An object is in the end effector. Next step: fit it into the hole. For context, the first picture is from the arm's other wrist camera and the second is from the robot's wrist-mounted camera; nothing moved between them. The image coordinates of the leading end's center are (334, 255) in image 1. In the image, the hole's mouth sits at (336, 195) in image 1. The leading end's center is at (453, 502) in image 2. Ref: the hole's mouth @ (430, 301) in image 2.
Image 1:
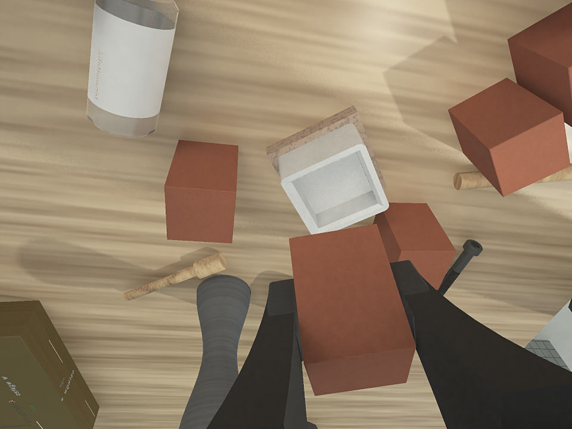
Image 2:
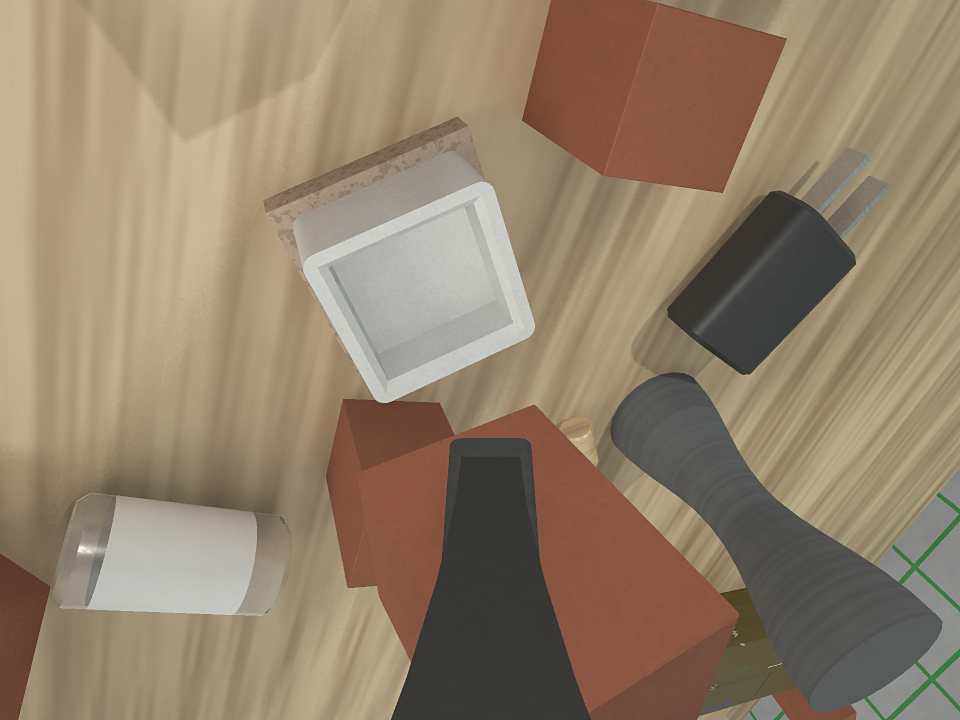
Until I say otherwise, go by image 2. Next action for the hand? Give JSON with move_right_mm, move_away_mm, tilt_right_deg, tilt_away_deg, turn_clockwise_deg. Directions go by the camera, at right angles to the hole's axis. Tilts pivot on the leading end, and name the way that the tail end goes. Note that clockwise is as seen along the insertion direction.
{"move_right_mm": 10.0, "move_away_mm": -4.8, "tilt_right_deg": -10, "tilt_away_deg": -4, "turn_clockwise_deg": -16}
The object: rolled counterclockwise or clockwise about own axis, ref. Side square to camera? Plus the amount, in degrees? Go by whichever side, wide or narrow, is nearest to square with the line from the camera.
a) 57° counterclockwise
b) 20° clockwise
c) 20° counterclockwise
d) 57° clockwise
b
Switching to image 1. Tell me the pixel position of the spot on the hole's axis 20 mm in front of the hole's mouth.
(347, 227)
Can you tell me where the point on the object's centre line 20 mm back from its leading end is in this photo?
(347, 316)
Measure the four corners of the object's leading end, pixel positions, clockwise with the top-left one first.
(288, 237), (376, 223), (374, 270), (299, 282)
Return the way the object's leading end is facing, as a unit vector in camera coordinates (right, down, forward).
[-0.09, -0.75, 0.66]
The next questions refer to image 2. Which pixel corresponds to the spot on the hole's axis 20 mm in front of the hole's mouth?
(463, 361)
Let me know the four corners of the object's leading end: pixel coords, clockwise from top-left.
(356, 471), (533, 403), (527, 525), (378, 595)
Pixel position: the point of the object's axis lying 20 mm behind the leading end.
(534, 620)
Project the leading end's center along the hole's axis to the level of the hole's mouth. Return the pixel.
(390, 344)
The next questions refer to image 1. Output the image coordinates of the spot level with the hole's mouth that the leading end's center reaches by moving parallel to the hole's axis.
(316, 181)
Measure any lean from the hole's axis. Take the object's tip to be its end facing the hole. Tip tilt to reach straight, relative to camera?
10° away from the camera.
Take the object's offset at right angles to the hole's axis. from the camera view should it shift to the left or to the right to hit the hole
to the right
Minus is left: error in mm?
-6.4 mm
